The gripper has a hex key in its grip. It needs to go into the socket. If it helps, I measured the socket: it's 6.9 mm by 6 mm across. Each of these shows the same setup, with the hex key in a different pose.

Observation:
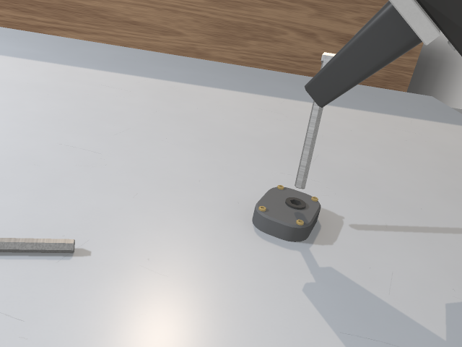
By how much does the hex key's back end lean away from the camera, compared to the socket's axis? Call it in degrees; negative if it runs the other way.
12
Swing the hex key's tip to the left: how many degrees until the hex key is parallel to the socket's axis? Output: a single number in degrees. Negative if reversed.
2
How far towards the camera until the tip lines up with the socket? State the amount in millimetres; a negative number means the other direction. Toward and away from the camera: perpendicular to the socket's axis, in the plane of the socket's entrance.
-1.8
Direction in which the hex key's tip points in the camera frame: [-0.18, 0.96, 0.20]

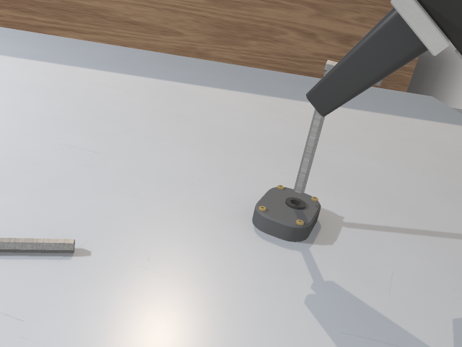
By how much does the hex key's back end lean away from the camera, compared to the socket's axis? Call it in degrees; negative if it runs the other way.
0
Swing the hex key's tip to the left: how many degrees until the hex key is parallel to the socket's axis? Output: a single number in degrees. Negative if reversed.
0
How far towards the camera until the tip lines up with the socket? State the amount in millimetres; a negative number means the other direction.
0.0
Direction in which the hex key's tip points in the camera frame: [-0.17, 0.90, 0.41]

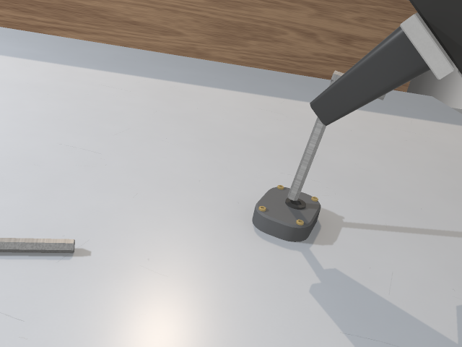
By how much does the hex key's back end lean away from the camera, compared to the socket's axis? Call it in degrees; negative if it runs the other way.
6
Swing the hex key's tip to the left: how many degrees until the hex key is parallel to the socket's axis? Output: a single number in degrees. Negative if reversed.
-6
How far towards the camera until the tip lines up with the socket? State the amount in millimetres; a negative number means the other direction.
-1.3
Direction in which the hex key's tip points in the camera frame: [-0.29, 0.90, 0.33]

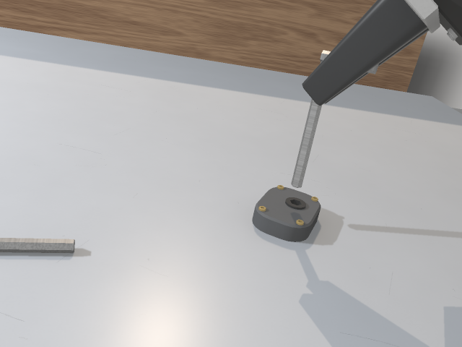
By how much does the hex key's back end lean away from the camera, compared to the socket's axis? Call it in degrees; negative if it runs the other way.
5
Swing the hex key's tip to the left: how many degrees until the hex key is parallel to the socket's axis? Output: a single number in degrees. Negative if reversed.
1
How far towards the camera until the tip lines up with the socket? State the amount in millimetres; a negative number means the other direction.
-2.5
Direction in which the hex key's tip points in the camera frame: [-0.18, 0.93, 0.32]
